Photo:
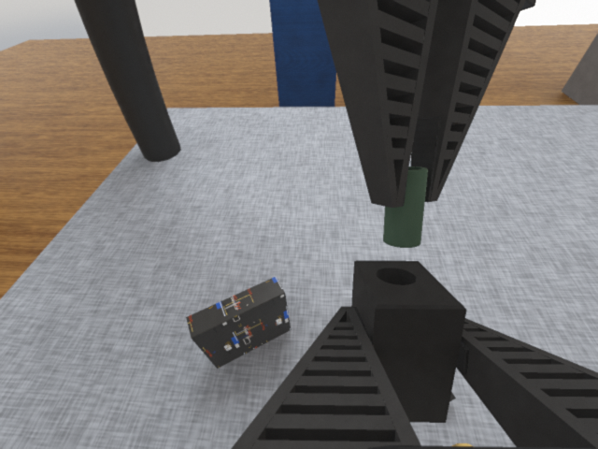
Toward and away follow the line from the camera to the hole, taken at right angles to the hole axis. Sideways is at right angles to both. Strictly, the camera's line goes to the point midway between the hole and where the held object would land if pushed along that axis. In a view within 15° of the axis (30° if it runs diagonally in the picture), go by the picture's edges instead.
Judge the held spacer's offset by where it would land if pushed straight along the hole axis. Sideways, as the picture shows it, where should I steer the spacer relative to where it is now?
Further left

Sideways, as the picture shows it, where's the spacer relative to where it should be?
Too far right

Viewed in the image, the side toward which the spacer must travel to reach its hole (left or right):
Left

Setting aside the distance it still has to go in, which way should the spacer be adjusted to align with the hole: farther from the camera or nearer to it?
Nearer
